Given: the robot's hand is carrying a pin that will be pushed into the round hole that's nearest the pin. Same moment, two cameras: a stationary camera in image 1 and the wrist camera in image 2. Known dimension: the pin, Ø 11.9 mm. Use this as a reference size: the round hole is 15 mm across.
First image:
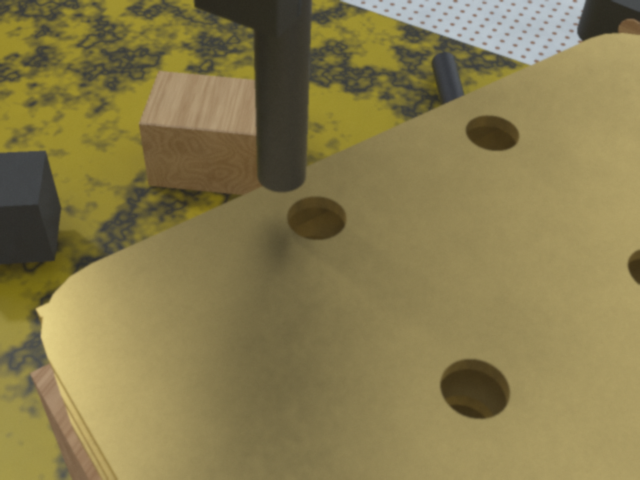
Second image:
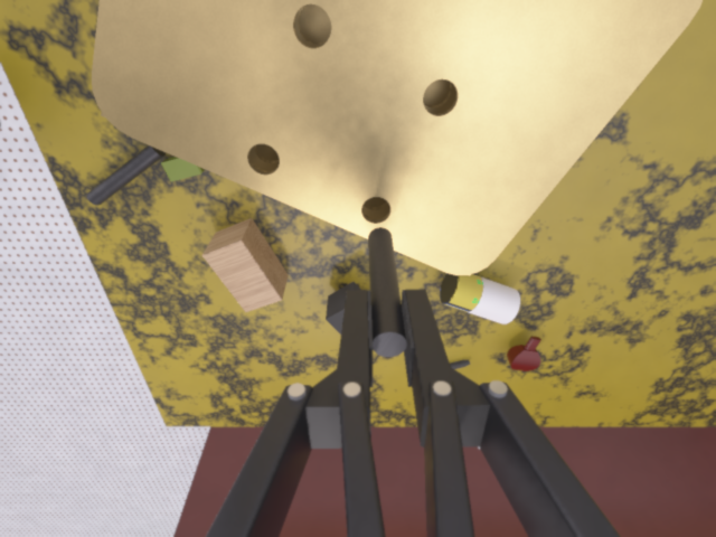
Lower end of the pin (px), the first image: [281, 175]
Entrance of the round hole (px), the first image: [316, 217]
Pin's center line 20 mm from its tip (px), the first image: [281, 110]
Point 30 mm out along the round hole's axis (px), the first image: [321, 126]
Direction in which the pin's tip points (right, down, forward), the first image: [-0.04, 0.66, 0.75]
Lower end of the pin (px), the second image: [380, 237]
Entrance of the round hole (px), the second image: [376, 210]
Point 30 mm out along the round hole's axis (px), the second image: [378, 241]
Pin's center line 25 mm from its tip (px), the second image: [382, 266]
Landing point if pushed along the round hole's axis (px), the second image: [379, 226]
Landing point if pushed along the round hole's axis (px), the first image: [281, 208]

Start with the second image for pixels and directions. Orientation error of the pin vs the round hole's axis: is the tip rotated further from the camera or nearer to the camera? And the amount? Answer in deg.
0 degrees

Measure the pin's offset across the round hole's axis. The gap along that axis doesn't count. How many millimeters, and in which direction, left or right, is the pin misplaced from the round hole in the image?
0.8 mm, right

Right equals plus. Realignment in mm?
-0.8 mm

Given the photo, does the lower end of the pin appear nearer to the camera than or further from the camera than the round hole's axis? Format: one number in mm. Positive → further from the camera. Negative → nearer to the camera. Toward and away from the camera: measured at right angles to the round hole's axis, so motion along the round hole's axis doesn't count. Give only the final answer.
9.3
